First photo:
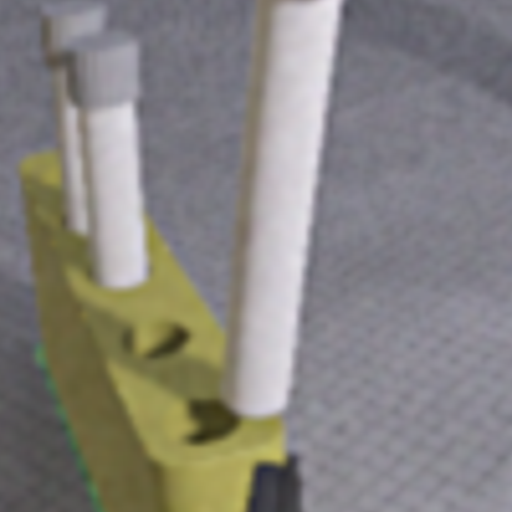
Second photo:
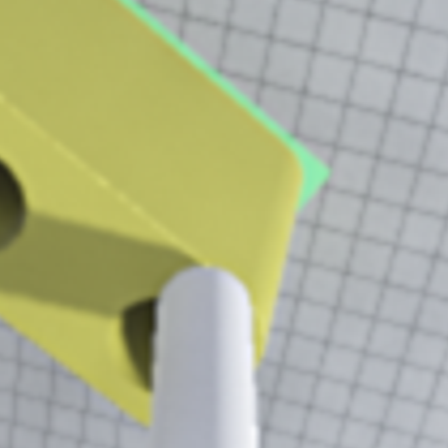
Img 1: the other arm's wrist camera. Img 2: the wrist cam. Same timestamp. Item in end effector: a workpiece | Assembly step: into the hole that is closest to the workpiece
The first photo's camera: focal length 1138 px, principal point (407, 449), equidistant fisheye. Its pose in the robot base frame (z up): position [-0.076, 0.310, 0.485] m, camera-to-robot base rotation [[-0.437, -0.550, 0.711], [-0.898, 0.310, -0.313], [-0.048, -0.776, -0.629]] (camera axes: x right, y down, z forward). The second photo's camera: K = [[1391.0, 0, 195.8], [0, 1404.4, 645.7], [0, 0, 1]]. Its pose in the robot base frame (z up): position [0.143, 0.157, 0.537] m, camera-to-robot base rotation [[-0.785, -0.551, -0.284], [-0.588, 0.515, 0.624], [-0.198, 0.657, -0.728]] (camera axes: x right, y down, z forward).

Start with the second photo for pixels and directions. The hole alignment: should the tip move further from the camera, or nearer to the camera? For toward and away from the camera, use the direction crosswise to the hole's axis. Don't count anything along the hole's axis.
Further

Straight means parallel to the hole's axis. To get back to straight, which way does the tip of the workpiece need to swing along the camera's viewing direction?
Toward the camera

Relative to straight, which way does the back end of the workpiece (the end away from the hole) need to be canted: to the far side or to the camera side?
Far side

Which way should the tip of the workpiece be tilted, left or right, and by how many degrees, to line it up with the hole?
Right, 7 degrees

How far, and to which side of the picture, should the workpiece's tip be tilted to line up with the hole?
7° to the right
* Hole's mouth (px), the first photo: (201, 420)
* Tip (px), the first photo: (253, 397)
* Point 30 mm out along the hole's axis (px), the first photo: (192, 292)
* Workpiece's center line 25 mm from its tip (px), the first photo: (263, 295)
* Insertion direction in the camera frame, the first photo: [-0.04, 0.80, 0.60]
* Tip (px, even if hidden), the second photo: (203, 307)
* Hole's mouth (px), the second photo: (160, 347)
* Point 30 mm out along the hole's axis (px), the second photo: (126, 440)
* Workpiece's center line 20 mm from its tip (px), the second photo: (203, 366)
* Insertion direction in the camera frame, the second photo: [0.14, -0.60, 0.78]
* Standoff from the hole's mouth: 3 mm
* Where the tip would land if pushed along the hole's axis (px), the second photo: (206, 298)
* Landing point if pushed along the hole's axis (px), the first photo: (254, 410)

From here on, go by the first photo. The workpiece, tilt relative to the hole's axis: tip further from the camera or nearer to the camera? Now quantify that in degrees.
4° further

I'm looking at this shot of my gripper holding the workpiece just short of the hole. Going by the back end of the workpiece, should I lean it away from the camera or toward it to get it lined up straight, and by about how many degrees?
Away from the camera, 4°
